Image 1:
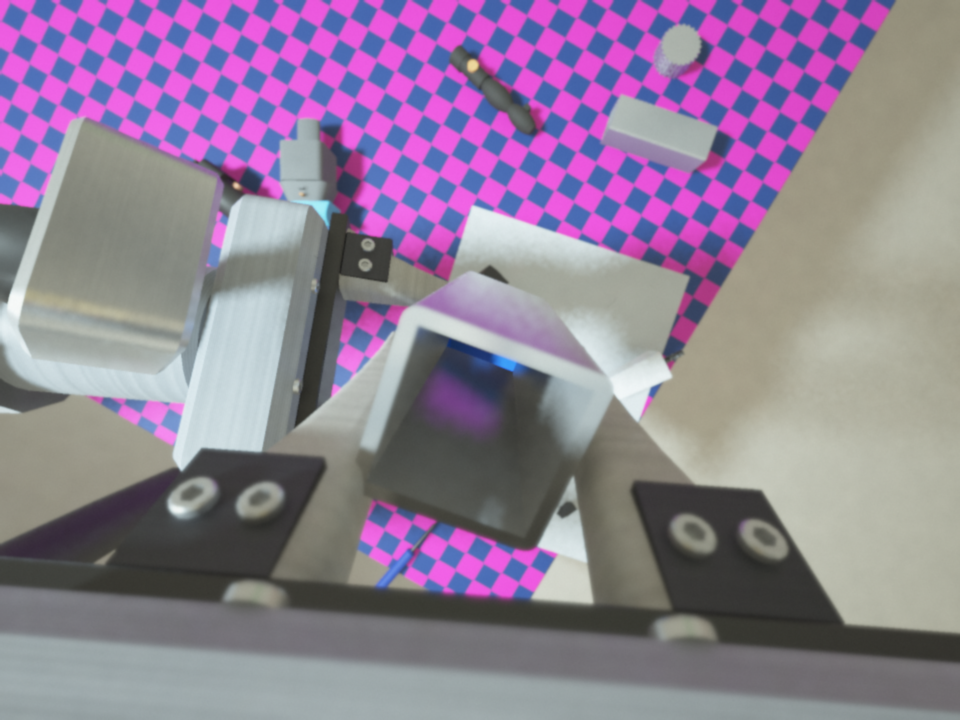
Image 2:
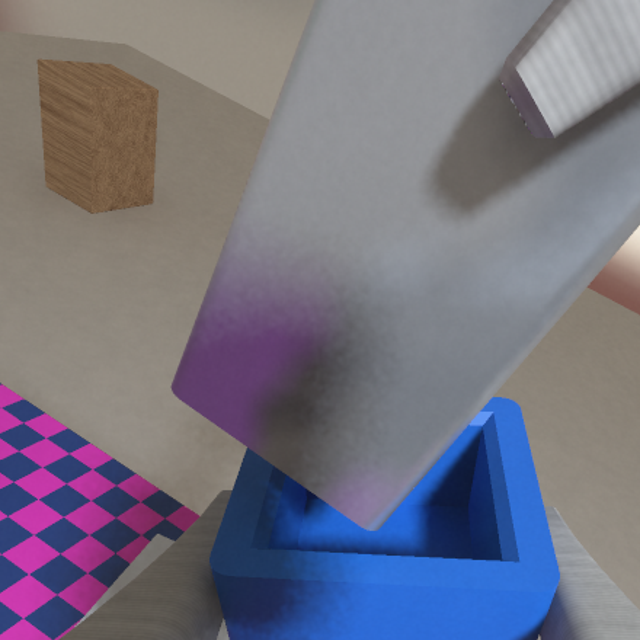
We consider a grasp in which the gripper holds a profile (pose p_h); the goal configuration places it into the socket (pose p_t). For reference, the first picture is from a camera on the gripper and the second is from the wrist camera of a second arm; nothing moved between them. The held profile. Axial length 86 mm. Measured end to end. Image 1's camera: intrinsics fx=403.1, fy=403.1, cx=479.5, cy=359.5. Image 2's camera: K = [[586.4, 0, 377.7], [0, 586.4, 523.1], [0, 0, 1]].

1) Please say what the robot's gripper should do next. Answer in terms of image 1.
Swing the profile's tail end 29° farther from the camera, pivoting on its tip. Turn it 17° counterclockwise, as seen from its tail end. Move the profile 1.0 mm left and 9.9 mm closer to the camera. Then slide it straight in.
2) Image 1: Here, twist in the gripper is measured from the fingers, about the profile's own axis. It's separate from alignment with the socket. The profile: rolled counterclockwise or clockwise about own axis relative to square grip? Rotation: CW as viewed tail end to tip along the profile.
Clockwise
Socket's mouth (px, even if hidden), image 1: (486, 359)
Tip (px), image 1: (492, 326)
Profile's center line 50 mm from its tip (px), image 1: (486, 366)
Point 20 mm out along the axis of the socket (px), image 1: (487, 344)
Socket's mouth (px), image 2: (388, 470)
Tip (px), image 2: (320, 410)
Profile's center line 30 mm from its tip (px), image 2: (445, 206)
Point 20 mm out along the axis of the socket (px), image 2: (395, 342)
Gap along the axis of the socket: 8.9 mm
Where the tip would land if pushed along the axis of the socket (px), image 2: (322, 462)
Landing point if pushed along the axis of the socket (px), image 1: (491, 333)
